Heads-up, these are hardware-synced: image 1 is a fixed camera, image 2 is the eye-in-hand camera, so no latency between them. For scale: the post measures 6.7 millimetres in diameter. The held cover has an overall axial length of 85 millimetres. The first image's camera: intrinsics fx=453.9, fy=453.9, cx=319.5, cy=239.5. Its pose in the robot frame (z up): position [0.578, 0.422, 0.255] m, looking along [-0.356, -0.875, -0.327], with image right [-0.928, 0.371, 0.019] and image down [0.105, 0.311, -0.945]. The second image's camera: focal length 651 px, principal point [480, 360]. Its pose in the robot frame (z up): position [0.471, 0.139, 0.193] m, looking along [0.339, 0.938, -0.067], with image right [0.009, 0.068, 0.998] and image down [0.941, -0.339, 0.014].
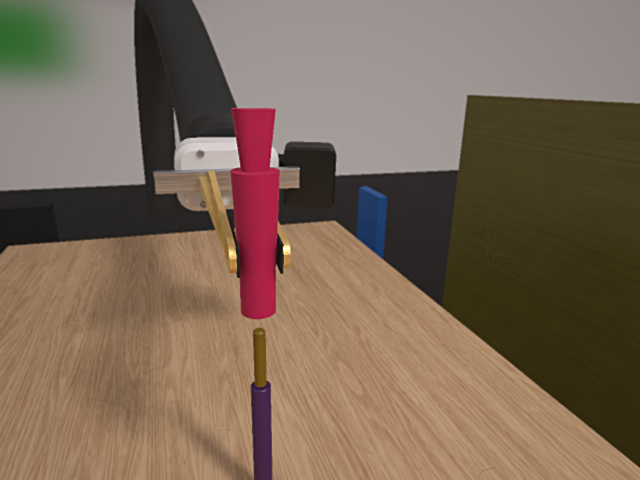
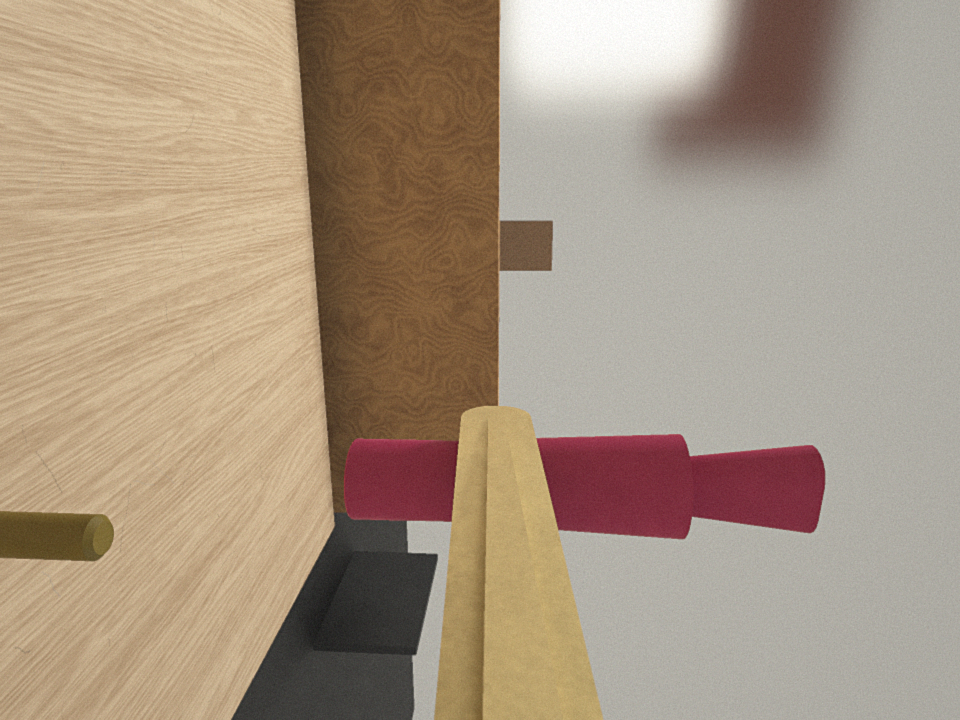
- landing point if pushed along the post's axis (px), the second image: [211, 474]
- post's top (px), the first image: [259, 329]
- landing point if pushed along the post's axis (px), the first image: [260, 366]
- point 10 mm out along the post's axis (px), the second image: [169, 540]
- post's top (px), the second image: [103, 537]
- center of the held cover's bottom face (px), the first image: [258, 311]

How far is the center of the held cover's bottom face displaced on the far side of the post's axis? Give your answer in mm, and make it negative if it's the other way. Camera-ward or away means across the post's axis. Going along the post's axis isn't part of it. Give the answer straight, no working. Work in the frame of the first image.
-33

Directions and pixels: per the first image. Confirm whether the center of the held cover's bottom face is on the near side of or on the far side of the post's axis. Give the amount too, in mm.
33 mm to the near side
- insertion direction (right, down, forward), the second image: [-1.00, -0.01, 0.07]

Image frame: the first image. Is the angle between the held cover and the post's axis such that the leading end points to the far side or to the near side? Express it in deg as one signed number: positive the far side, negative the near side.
0.0
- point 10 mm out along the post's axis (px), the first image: [258, 313]
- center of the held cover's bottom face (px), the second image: [354, 478]
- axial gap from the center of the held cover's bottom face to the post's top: 29 mm
